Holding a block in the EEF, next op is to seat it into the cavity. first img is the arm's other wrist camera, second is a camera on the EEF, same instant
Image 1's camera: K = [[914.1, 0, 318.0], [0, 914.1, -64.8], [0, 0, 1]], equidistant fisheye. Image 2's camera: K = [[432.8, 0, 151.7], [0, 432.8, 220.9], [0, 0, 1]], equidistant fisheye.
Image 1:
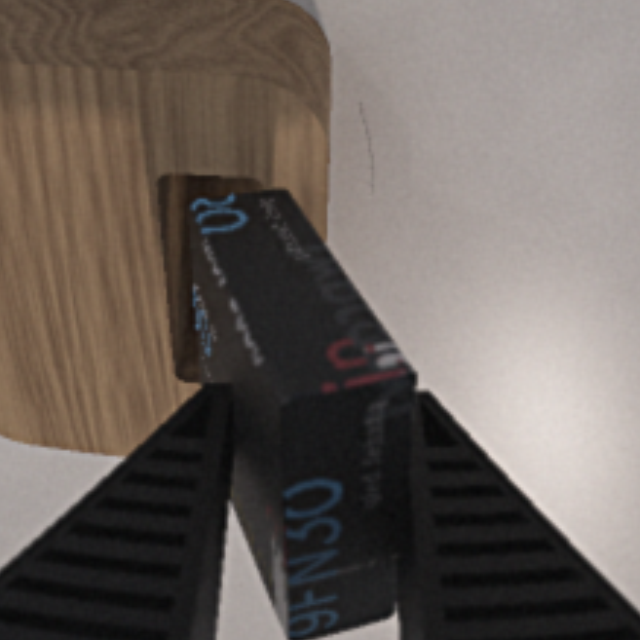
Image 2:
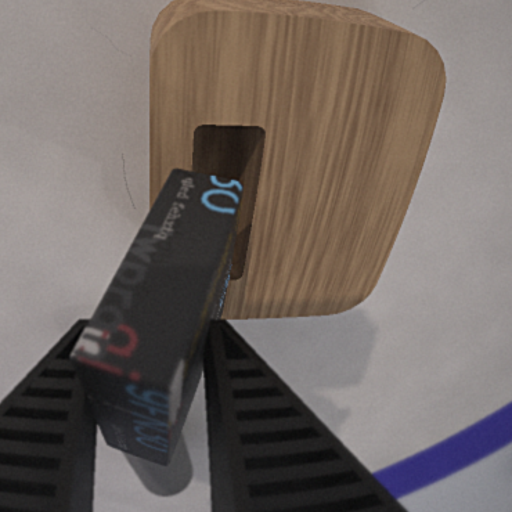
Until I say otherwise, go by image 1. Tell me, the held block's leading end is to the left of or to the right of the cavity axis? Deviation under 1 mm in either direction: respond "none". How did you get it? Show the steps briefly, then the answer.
Leading end at (244, 322), cavity at (215, 291)
Gap along the axis ≈ 9.2 mm
Pushed straight in, it lands at (250, 277)
Its miss has a component of 32.9 px right
Scale that way ≈ 7.19 px/mm
Offset = 32.9 / 7.19 = 4.6 mm
Final answer: right
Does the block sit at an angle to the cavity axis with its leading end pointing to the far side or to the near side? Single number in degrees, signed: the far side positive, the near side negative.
11
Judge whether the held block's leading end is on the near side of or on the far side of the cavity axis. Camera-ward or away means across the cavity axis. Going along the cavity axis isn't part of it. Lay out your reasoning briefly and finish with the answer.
Image 1: leading end at (244, 322), cavity at (215, 291)
Image 2: leading end at (201, 251), cavity at (221, 212)
Let g be the gap along the axis, d the offset away from image 1's camera, and s the offset to the right in image 1
s ≈ 4.6 mm
In image 1 it looks 3.5 mm out along the axis: 0.68 g + 0.73 d - 0.02 s = 3.5
In image 2 it looks 6.7 mm out along the axis: 0.6 g - 0.73 d - 0.32 s = 6.7
Solving: g = 9.2 mm, d = -3.6 mm
Final answer: near side
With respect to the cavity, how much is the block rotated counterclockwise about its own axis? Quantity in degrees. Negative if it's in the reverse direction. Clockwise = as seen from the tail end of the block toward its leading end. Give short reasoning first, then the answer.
Across its leading end, its midline runs from (196, 330) to (291, 314)
Matched to the cavity, that would run from (196, 330) to (291, 314)
So it's rolled about 0°
Final answer: 0
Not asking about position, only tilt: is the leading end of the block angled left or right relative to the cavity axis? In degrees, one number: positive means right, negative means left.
-19
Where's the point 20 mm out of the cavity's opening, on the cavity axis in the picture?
(196, 395)
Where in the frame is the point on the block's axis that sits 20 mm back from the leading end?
(291, 419)
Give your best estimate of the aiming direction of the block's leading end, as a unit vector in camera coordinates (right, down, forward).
[-0.33, -0.20, 0.92]
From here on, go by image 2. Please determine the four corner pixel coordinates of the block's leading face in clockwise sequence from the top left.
(171, 166), (245, 181), (222, 314), (170, 299)
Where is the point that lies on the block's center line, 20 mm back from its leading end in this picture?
(168, 333)
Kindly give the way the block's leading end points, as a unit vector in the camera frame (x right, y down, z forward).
[0.35, -0.66, 0.66]
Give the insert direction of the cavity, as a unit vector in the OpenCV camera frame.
[0.00, -0.60, 0.80]
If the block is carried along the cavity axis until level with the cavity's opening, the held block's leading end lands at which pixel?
(197, 223)
